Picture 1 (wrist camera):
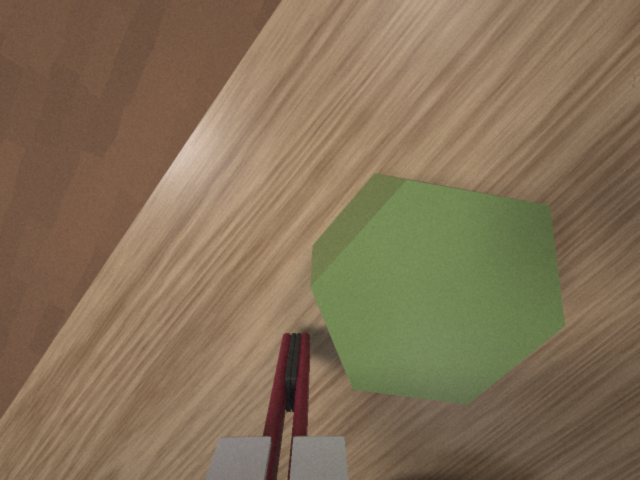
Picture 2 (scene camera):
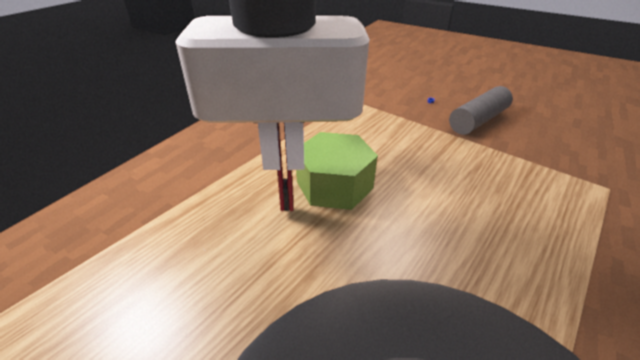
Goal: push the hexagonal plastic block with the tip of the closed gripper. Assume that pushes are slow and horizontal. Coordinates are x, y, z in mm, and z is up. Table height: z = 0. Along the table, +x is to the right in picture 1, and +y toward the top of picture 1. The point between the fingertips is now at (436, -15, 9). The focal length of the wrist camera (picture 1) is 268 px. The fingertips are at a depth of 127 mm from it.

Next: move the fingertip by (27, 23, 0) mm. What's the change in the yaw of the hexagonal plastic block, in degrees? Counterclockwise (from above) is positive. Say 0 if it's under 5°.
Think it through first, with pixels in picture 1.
The push goes from (296, 347) to (355, 303).
In picture 1, it goes mostly right.
The center of mass is at (416, 278). Projected to the push's height, it's at (406, 266).
The push's line passes through the center of mass.
Pushing right, through the center of mass, slides it with almost no turn.
Answer: 0

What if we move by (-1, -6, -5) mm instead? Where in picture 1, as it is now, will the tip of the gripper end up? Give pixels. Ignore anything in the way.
(296, 350)

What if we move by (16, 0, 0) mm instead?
(331, 346)

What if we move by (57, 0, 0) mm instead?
(417, 346)
